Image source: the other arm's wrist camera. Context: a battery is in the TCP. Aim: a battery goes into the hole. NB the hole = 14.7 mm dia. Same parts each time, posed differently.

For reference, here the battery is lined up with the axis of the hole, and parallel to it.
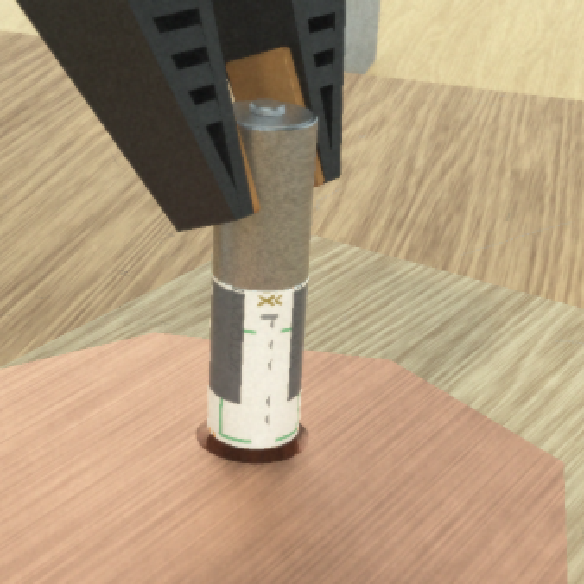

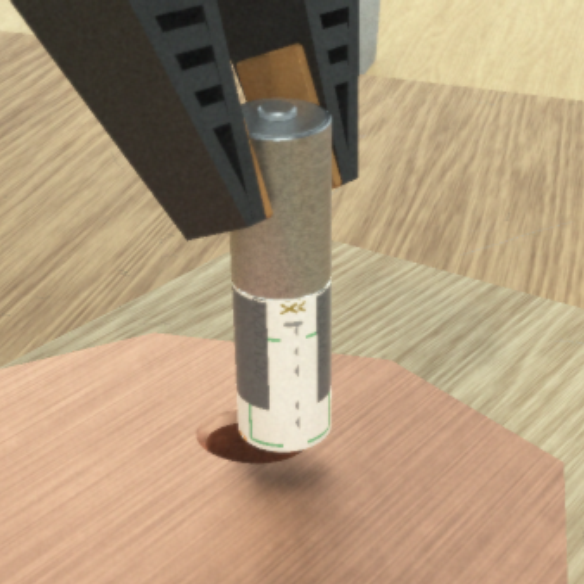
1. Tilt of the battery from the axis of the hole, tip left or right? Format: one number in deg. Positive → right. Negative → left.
4

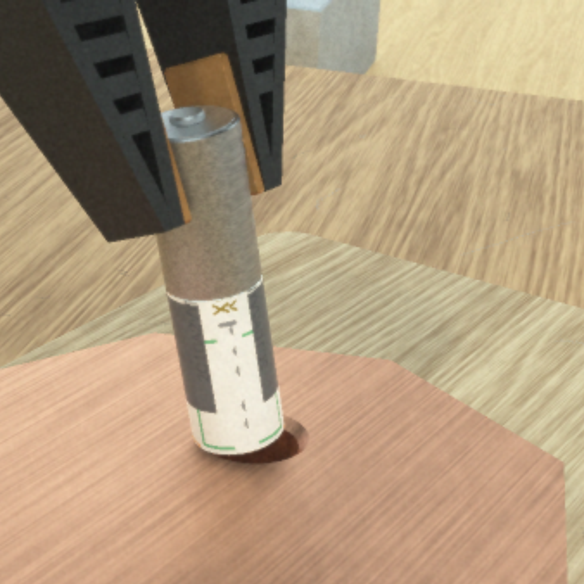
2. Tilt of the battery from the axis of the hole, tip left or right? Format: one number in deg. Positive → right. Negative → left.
10

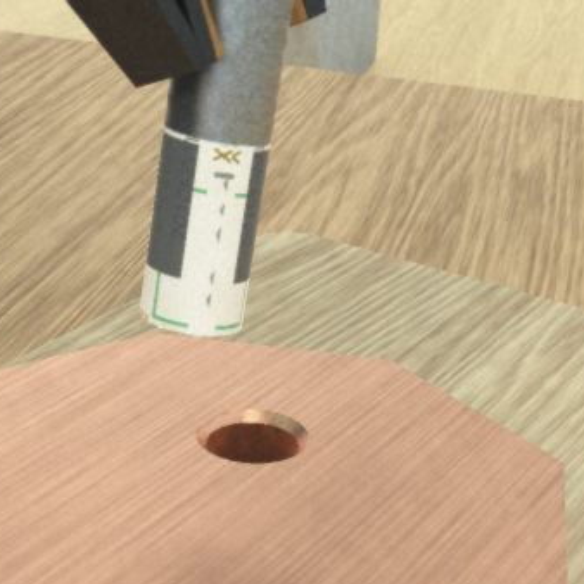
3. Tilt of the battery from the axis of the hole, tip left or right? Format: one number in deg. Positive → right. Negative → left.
-7

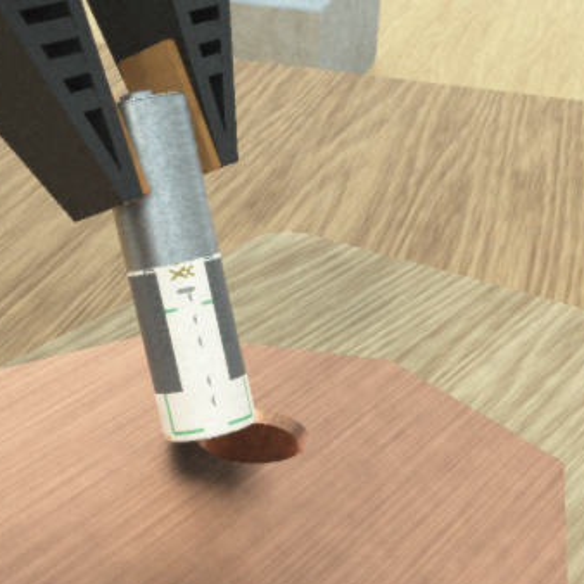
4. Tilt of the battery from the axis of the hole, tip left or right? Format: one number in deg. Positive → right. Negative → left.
14

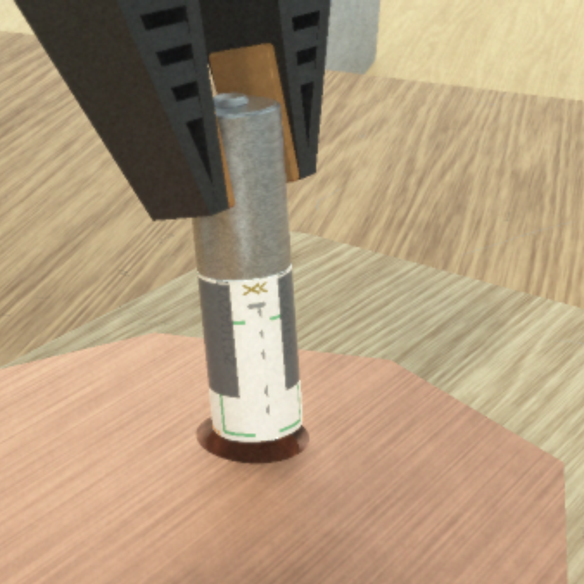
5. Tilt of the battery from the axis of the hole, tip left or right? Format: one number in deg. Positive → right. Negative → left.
7

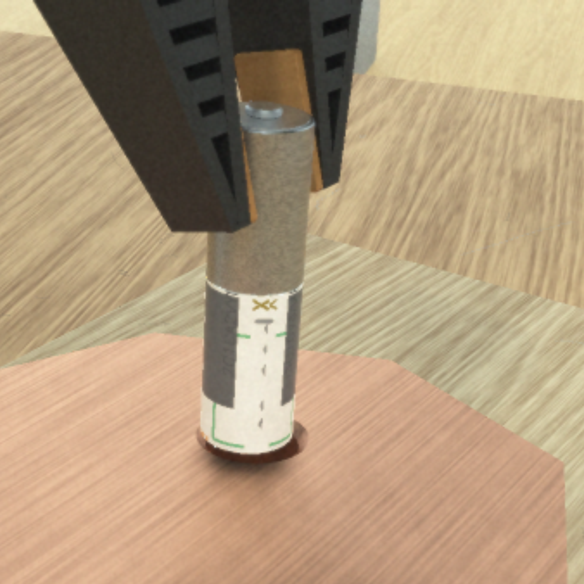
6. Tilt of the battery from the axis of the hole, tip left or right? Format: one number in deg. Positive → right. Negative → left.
-1

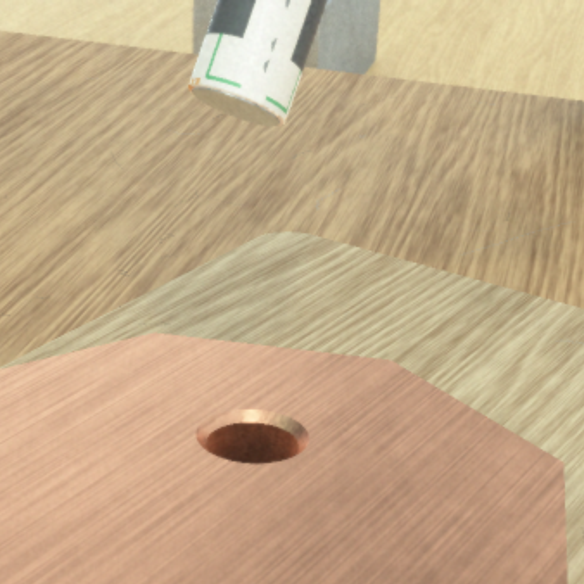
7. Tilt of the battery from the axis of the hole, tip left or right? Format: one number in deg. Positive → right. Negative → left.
-17
